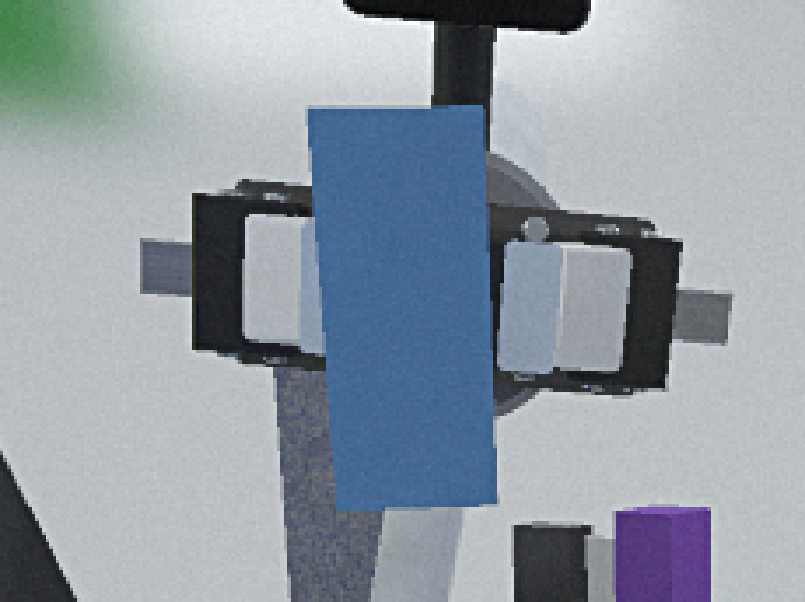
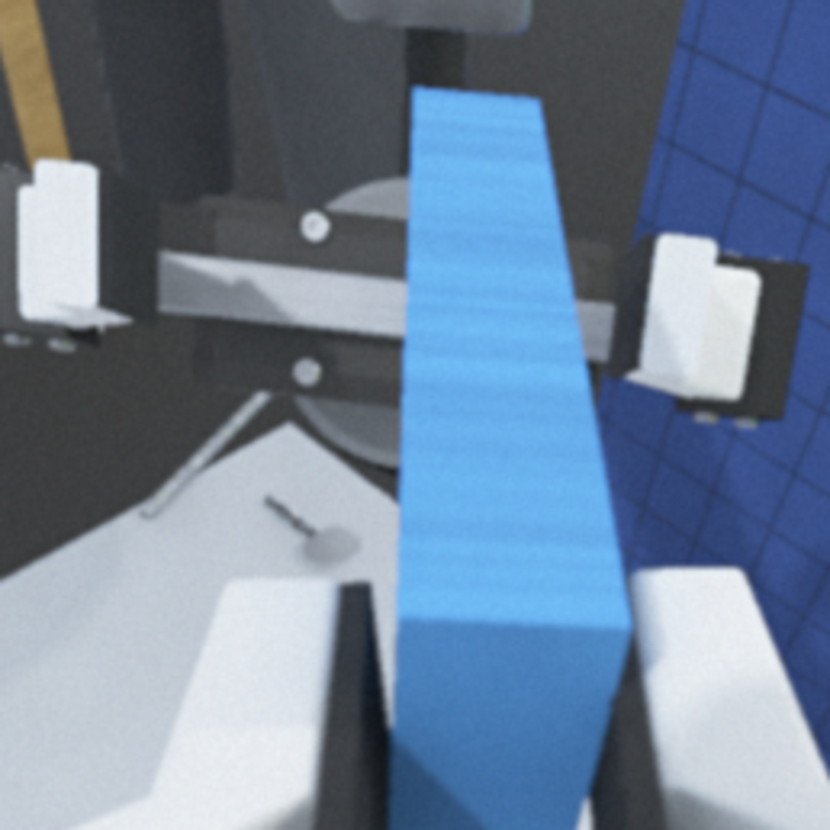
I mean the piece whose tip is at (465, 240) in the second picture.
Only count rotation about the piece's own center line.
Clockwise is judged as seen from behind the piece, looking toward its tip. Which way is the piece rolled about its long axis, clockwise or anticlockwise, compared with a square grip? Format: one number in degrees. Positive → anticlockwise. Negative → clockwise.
-6

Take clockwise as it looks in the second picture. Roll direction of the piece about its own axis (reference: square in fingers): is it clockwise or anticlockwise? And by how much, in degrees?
clockwise, 6°

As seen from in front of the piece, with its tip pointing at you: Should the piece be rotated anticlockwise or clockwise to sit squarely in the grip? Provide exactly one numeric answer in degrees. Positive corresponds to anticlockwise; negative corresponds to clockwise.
-6

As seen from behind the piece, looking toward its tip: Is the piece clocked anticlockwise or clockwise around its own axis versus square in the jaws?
clockwise
